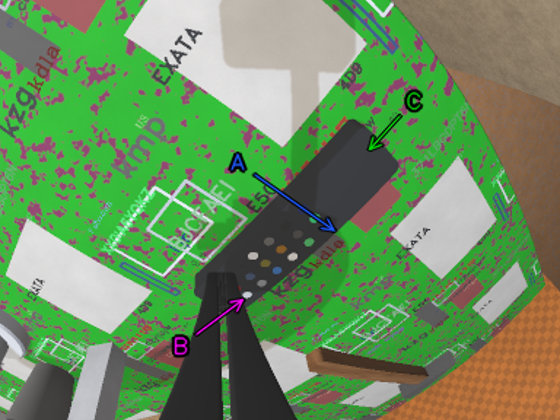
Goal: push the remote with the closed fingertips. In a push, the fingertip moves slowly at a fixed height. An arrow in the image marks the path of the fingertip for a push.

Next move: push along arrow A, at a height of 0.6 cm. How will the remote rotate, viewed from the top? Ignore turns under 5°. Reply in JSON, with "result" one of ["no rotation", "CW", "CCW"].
{"result": "CW"}
